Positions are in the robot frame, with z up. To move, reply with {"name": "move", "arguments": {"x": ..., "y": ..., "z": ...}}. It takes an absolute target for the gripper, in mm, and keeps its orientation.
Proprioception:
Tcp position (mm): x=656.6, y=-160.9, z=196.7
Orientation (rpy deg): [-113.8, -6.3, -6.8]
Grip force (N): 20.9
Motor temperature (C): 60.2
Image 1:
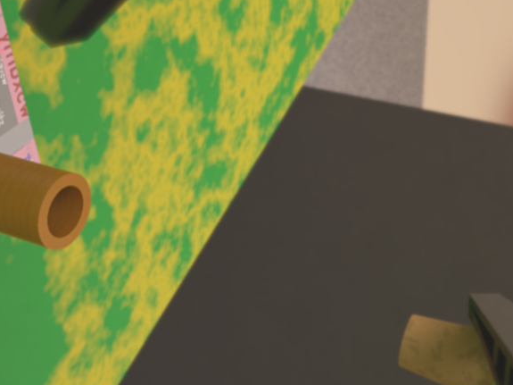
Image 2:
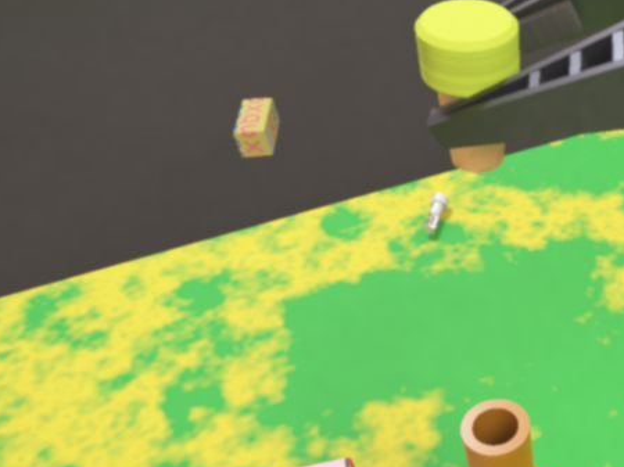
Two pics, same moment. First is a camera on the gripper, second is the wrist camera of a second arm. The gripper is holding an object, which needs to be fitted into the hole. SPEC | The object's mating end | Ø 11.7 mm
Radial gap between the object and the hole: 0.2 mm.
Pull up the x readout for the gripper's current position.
656.6
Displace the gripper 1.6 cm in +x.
{"name": "move", "arguments": {"x": 672.6, "y": -160.9, "z": 196.7}}
